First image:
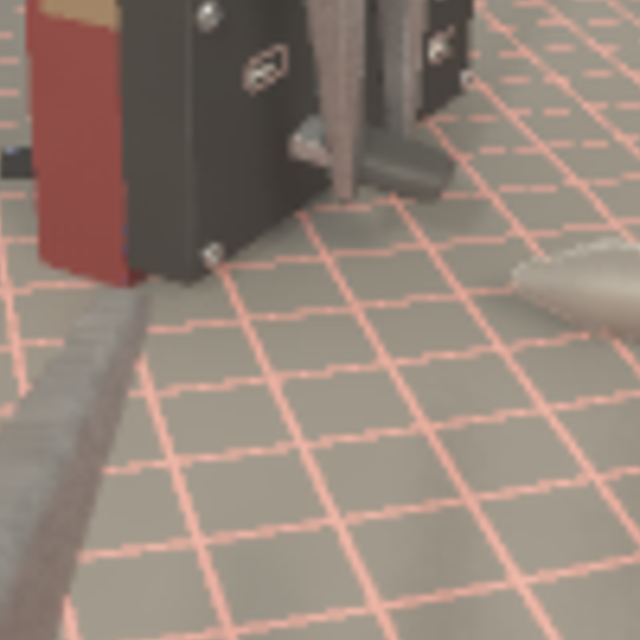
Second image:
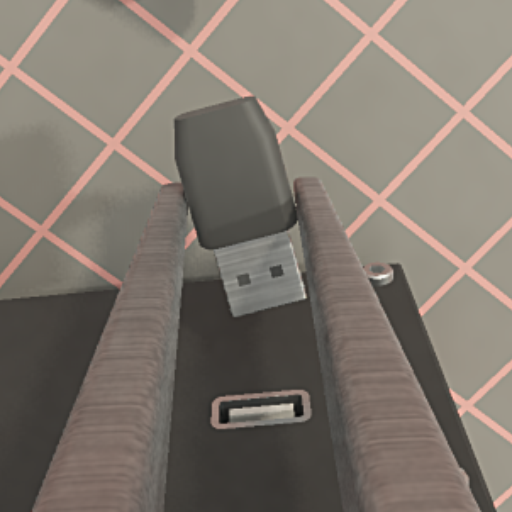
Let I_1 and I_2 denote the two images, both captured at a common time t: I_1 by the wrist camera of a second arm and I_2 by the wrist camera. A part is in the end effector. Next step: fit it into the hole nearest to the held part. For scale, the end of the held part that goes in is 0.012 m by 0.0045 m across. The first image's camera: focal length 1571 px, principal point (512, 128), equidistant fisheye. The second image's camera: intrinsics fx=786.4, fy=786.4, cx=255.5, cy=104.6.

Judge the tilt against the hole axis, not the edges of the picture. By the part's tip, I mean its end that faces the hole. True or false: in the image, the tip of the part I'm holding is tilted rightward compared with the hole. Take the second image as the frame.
True
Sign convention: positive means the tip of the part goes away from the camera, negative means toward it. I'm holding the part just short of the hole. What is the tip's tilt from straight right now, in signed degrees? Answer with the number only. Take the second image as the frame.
-9.1
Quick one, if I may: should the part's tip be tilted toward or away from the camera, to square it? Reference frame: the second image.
Away
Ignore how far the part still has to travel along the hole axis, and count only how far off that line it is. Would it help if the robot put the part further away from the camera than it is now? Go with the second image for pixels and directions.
No
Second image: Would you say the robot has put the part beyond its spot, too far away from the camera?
Yes
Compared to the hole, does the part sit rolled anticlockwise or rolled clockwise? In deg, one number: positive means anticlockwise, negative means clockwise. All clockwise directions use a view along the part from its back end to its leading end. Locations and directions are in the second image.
+0.8
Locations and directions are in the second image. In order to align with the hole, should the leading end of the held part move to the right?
No
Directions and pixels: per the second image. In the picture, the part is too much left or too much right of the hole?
Too much right
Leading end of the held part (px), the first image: (300, 134)
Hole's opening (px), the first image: (266, 68)
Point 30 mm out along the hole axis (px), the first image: (391, 95)
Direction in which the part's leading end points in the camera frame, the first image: [-0.95, -0.28, 0.15]
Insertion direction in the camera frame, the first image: [-0.91, -0.20, 0.35]
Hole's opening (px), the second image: (260, 409)
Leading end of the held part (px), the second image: (269, 303)
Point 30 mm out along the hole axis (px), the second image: (240, 226)
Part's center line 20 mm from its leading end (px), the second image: (236, 185)
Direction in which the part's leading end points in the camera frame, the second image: [0.26, 0.96, 0.15]
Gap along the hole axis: 10.1 mm
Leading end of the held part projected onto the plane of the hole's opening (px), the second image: (274, 357)
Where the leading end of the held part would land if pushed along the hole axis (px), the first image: (259, 125)
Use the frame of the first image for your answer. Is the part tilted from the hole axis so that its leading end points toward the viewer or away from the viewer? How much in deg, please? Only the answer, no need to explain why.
12.3 degrees toward
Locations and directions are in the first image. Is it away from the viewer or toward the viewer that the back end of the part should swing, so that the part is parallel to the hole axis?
Toward
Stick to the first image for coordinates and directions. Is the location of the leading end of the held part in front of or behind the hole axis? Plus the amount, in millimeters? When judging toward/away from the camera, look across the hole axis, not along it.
2.8 mm behind
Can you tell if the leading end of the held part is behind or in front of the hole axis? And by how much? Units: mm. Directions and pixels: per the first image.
2.8 mm behind
